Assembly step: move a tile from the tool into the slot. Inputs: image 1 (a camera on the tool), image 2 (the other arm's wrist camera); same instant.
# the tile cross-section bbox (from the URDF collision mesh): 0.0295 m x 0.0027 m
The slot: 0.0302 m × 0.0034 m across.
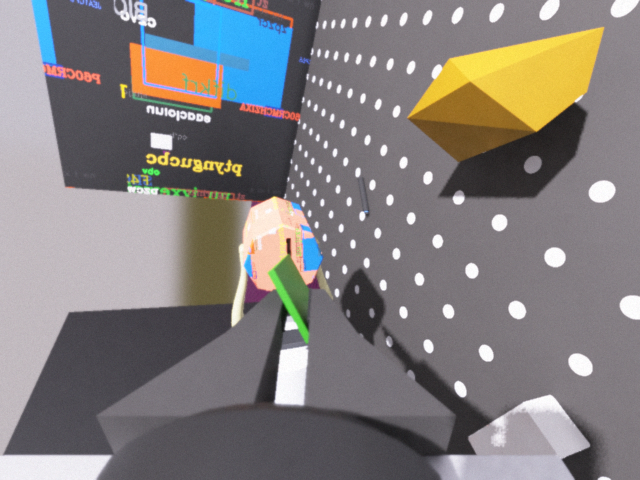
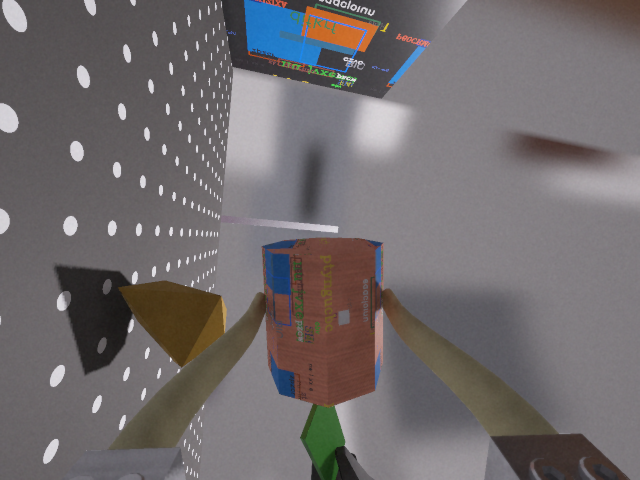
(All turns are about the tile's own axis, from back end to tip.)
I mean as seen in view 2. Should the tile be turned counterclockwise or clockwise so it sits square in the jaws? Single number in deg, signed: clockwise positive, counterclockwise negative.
-28.6

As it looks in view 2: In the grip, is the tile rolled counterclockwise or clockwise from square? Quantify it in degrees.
clockwise, 28.6 degrees

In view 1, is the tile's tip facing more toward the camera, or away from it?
away

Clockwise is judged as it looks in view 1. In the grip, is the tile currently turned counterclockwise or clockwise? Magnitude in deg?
counterclockwise, 28.6 degrees
